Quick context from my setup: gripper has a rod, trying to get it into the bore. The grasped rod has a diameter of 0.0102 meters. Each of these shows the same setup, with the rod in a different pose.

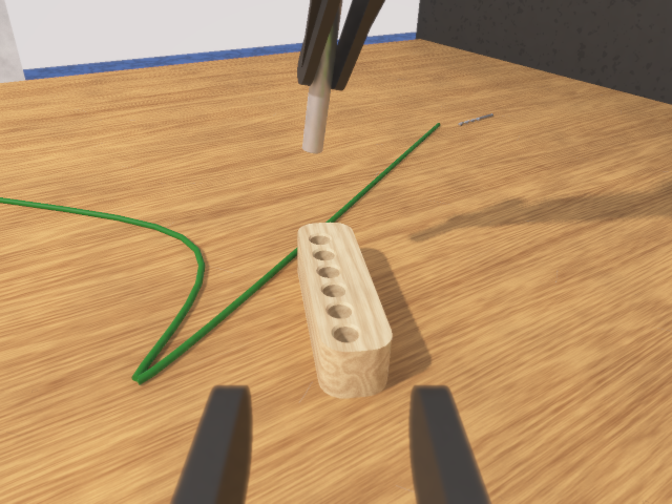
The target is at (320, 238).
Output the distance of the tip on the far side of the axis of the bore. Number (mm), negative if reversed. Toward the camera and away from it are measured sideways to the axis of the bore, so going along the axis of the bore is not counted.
-1.5
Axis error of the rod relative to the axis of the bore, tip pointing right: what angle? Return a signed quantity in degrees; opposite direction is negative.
-6.0
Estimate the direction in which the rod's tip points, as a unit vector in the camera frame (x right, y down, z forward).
[-0.13, 0.86, 0.50]

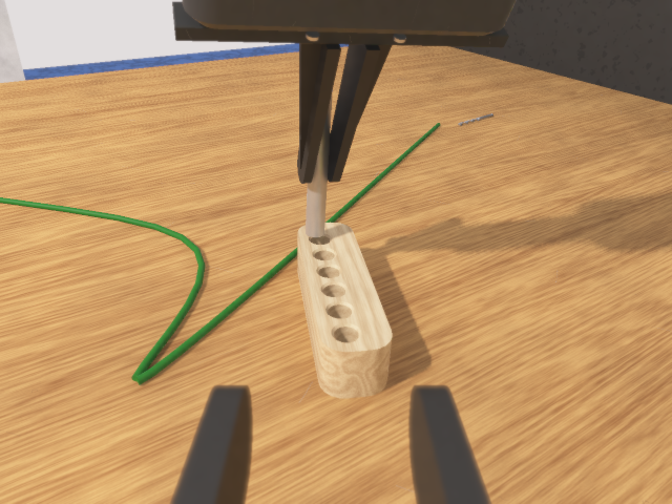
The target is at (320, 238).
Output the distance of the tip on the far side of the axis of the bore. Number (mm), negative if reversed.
-0.8
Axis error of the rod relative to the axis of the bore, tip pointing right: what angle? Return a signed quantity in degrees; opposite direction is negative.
-1.6
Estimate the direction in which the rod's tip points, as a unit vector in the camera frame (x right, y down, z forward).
[-0.06, 0.87, 0.49]

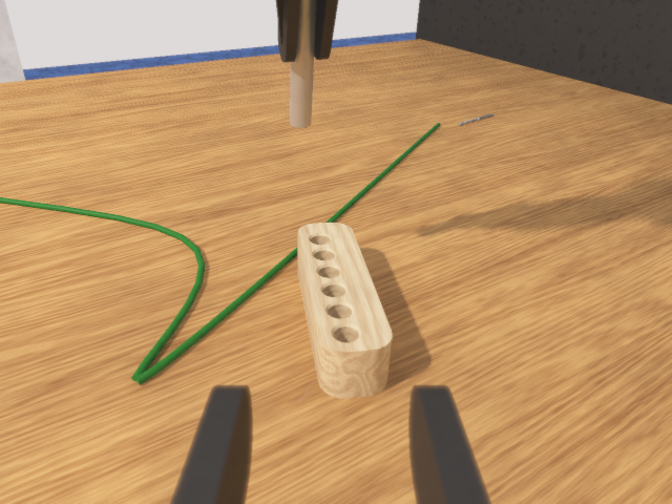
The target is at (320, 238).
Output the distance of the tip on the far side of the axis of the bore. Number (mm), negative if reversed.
-2.6
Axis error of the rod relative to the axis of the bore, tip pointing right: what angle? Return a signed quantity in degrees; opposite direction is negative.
-1.7
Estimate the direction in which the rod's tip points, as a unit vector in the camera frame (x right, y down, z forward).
[-0.06, 0.74, 0.67]
